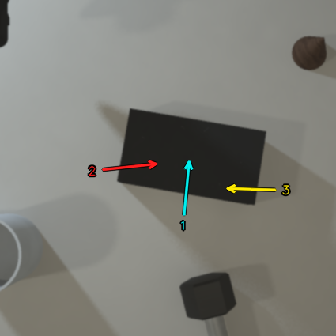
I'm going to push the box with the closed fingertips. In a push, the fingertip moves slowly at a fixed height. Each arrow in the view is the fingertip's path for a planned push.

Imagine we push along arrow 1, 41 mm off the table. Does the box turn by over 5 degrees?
No
